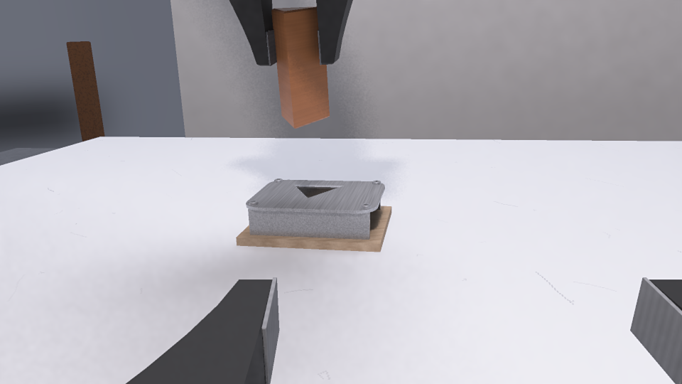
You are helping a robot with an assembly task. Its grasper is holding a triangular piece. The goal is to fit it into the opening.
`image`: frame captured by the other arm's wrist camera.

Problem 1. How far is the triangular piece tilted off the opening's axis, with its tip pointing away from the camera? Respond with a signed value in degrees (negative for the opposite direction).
+7.1

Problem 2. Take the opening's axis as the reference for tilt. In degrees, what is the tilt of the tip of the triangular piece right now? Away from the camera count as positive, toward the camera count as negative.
+7.1°

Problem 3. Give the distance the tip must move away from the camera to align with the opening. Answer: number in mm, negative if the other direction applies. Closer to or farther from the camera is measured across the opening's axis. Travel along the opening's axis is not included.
+19.9

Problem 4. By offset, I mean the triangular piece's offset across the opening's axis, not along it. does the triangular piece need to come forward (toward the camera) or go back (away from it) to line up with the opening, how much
back, 19.9 mm

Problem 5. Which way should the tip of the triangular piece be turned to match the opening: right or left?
Left

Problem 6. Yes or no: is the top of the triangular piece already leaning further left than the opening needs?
yes

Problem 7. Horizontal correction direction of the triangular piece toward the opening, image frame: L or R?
R

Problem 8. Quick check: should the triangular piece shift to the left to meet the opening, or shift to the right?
It should shift to the right.
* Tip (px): (302, 121)
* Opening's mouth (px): (315, 189)
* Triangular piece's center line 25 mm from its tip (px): (298, 74)
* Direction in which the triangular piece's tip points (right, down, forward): [0.05, 0.92, 0.39]
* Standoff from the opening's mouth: 43.6 mm
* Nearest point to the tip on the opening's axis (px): (311, 115)
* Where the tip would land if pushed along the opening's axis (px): (305, 199)
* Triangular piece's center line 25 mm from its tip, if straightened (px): (299, 73)
